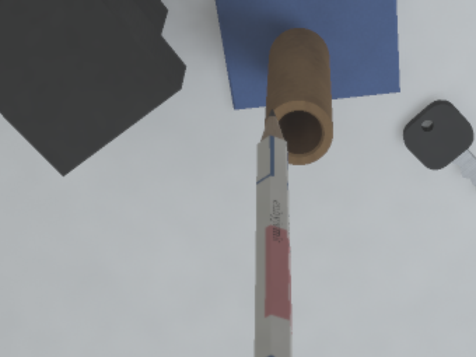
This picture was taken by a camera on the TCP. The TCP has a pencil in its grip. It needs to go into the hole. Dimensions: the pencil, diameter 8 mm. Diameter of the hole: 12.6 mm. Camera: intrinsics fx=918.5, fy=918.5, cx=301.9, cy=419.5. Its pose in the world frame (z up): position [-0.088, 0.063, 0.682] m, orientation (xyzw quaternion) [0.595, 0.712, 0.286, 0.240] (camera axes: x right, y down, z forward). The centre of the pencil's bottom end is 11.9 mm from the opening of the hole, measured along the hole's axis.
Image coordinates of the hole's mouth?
x=298, y=133

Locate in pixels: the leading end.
x=272, y=110

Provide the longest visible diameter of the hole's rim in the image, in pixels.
47 px

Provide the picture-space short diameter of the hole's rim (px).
44 px

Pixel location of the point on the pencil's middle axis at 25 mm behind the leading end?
x=272, y=169

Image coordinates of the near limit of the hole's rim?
x=299, y=111

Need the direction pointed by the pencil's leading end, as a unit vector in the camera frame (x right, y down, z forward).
[-0.02, -0.77, 0.64]

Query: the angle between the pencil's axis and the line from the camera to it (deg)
31°

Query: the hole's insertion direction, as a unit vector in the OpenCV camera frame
[0.00, -0.69, 0.72]

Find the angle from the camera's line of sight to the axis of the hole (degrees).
27°

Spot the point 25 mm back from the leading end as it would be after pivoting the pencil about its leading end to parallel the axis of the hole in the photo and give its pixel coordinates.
x=269, y=159

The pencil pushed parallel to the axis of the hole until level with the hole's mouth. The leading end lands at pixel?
x=273, y=90

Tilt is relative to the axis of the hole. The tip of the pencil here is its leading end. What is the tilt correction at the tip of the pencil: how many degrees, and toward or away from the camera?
6° away from the camera

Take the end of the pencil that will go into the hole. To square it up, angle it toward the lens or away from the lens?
Away from the lens

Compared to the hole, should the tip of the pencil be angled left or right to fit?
Right.

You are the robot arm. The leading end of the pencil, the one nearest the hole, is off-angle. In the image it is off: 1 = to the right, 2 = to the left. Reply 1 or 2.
2

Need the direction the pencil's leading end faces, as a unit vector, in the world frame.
[-0.10, -0.04, -0.99]

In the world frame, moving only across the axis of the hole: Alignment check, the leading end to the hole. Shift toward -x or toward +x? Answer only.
+x

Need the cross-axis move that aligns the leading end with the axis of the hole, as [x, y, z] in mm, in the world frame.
[10.7, 8.6, 0.0]

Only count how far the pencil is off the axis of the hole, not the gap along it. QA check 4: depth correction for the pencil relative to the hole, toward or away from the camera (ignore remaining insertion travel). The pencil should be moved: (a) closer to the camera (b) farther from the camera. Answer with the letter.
b

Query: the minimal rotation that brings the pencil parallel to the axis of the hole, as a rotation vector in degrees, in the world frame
[2, -6, 0]

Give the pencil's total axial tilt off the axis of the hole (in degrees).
6°
